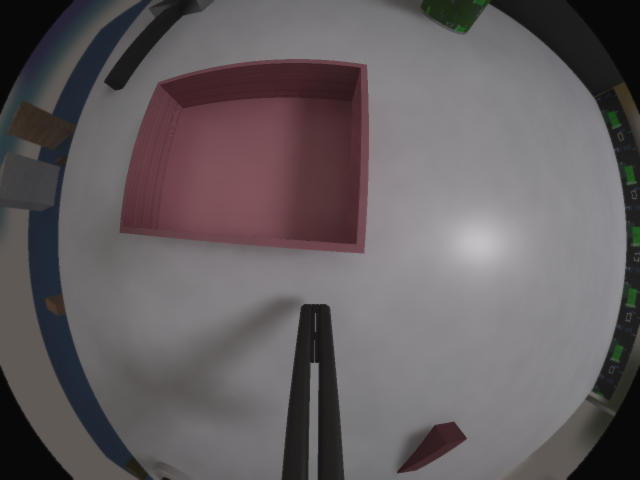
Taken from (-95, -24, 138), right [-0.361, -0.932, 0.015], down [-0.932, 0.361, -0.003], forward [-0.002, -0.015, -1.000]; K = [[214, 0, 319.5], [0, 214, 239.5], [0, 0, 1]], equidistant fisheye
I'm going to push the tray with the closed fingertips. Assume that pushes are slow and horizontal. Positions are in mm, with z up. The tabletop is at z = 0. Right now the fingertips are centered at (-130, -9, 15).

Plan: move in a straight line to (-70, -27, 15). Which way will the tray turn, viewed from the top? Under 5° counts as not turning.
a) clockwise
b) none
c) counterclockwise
c

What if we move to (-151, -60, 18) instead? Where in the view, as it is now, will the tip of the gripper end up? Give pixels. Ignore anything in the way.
(405, 303)
